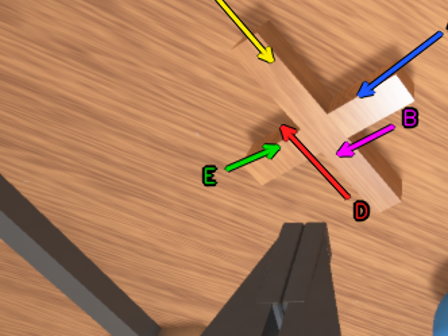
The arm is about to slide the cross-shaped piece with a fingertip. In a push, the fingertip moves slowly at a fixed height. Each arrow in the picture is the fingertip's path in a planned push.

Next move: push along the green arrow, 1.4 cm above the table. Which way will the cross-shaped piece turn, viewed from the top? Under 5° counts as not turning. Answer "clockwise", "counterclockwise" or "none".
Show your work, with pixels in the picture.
The push goes from (227, 168) to (277, 147).
In the picture, it goes mostly right.
The center of mass is at (327, 124).
The push's line passes through the center of mass.
Pushing right, through the center of mass, slides it with almost no turn.
Answer: none
